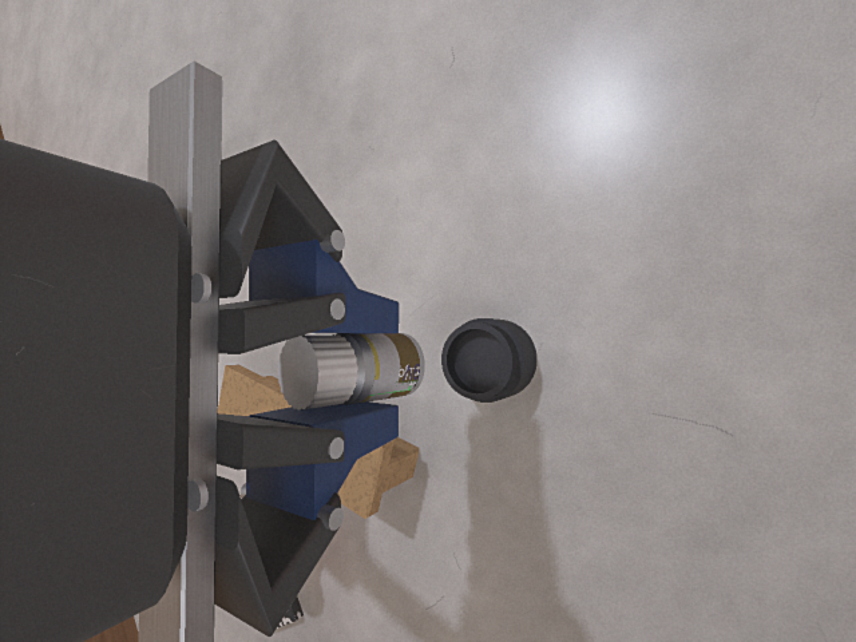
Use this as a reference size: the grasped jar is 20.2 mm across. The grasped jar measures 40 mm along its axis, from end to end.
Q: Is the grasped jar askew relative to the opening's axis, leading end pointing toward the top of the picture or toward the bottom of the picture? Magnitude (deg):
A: 1° down

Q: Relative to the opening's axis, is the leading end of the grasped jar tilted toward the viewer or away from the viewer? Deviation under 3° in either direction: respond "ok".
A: Toward

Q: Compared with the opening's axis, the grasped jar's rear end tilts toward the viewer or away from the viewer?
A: Away

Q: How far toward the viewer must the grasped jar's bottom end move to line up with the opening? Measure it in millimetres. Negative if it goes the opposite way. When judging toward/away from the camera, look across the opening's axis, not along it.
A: 8

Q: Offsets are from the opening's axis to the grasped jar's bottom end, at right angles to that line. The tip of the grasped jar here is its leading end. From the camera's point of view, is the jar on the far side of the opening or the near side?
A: The far side

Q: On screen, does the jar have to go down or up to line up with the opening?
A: Down

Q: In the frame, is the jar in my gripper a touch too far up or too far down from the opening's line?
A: up

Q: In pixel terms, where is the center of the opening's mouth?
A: [475, 361]

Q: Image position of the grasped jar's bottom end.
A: [405, 363]

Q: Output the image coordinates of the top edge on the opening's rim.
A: [471, 329]

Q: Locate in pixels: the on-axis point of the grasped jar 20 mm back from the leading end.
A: [357, 367]

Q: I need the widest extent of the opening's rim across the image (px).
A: 65

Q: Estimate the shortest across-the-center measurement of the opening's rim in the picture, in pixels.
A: 59

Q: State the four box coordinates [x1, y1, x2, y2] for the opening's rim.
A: [446, 328, 506, 393]

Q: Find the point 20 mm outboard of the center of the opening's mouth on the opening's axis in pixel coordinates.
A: [450, 363]

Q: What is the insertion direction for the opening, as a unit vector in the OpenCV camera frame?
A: [0.54, 0.02, 0.84]

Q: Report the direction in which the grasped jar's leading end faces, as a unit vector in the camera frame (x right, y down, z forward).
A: [0.68, 0.02, 0.73]

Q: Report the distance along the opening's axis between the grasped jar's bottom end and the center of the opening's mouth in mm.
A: 35 mm

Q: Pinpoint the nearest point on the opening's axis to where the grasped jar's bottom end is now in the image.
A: [428, 366]
